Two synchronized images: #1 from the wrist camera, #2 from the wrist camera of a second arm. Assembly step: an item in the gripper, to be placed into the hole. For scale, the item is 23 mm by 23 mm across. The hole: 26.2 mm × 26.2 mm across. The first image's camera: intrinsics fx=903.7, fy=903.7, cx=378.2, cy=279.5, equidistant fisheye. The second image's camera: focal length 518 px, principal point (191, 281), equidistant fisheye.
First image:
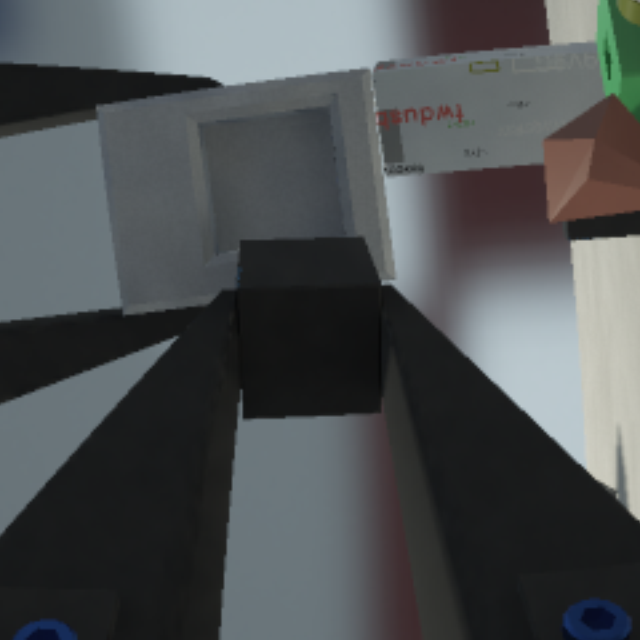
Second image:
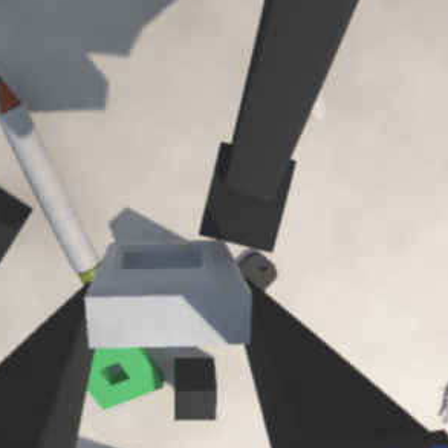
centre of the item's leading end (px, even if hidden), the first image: (303, 296)
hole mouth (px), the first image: (270, 179)
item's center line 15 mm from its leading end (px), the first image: (306, 323)
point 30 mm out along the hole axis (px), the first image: (258, 173)
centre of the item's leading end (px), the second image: (234, 238)
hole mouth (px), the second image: (162, 255)
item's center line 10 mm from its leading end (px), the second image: (241, 208)
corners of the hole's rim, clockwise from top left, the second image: (123, 246), (201, 244), (207, 265), (117, 267)
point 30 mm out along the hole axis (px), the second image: (160, 158)
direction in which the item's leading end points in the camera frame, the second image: [-0.23, 0.94, 0.25]
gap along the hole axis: 4 mm
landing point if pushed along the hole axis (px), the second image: (234, 251)
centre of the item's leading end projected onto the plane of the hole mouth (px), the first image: (304, 293)
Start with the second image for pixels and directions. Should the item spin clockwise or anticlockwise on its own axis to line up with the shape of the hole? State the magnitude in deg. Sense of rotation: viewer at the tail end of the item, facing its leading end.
6° anticlockwise
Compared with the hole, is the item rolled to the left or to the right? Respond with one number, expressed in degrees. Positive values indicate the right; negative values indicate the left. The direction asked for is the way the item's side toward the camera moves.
-6
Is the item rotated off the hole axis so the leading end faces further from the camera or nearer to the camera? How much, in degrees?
3° nearer
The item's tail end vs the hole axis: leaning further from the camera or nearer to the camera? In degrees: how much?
3° further
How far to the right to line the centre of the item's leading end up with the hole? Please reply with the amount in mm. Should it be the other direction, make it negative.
-23
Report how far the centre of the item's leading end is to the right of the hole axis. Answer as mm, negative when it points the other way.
+23
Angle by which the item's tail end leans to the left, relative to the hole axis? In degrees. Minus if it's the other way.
-14
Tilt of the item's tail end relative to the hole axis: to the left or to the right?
right
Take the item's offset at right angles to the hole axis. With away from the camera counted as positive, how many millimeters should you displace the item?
-5 mm
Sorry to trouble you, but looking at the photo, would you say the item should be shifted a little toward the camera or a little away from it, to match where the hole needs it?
toward
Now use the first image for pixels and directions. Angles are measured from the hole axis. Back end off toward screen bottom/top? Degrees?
Toward screen bottom, 13°
